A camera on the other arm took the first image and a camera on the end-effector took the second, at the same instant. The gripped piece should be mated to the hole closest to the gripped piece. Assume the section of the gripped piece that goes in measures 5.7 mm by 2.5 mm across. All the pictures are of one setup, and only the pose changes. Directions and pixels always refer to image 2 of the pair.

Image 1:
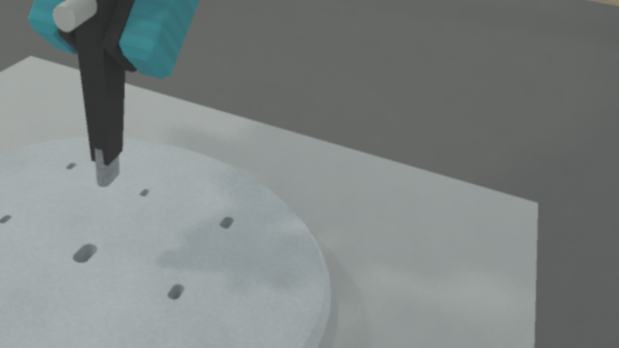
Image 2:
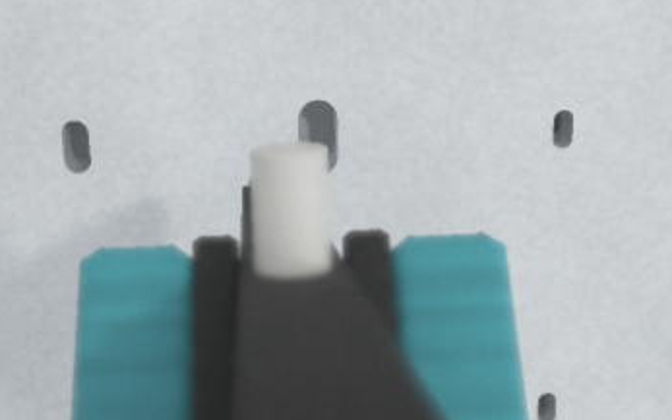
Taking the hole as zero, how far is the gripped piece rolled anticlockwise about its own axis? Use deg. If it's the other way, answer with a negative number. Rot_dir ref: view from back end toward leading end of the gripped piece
1
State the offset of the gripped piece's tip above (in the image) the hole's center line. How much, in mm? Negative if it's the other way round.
-0.1
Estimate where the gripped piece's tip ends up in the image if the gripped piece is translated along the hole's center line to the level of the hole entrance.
(264, 139)

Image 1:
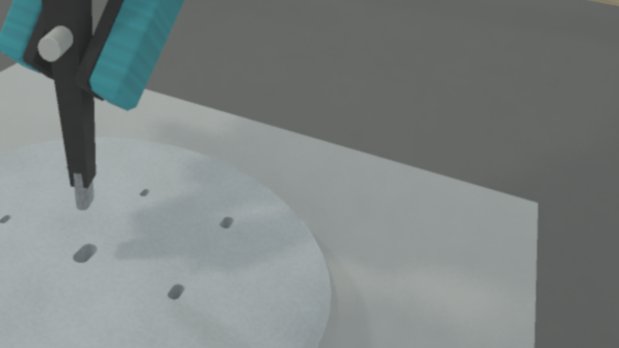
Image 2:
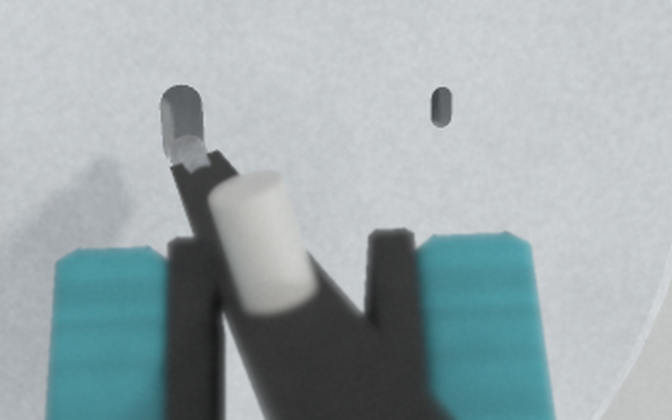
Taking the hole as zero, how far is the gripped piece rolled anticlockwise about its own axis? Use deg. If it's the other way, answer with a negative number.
14
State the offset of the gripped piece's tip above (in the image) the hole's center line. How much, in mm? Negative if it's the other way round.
0.0
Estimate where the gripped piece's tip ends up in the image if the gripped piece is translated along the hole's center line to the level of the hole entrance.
(185, 126)

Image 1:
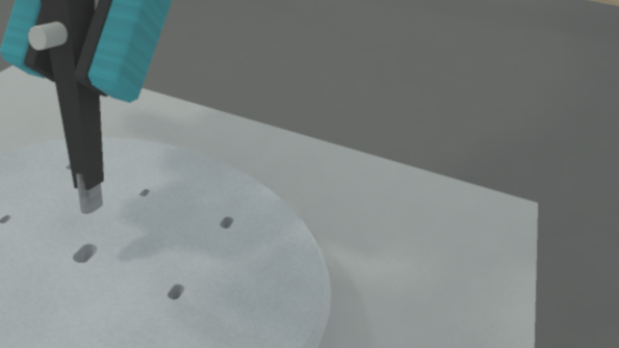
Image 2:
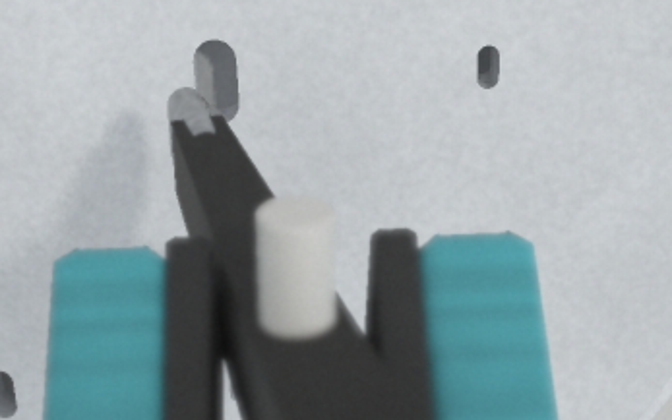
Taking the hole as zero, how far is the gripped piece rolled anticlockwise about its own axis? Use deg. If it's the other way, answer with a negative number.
-1
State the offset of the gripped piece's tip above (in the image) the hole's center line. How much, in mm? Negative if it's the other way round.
-0.1
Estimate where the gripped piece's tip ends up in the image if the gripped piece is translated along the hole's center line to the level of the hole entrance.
(199, 83)

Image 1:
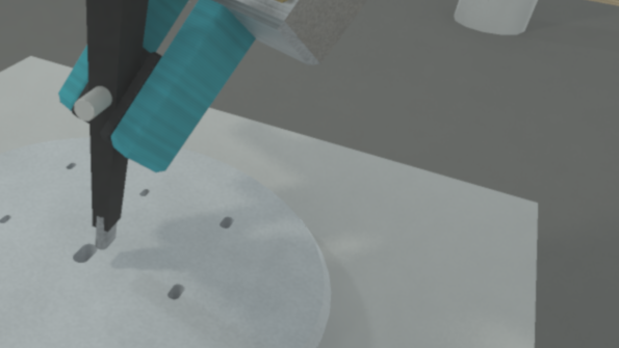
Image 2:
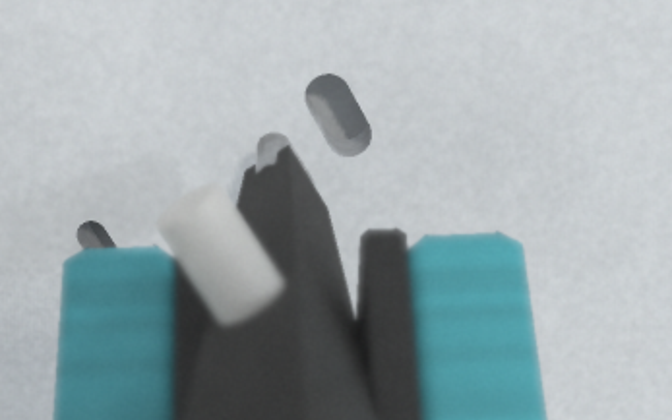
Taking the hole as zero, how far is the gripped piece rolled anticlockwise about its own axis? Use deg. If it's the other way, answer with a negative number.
1
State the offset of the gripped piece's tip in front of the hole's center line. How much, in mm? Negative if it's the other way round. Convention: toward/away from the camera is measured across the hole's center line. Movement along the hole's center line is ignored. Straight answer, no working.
-1.9
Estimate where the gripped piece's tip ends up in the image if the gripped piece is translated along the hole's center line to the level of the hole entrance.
(285, 148)
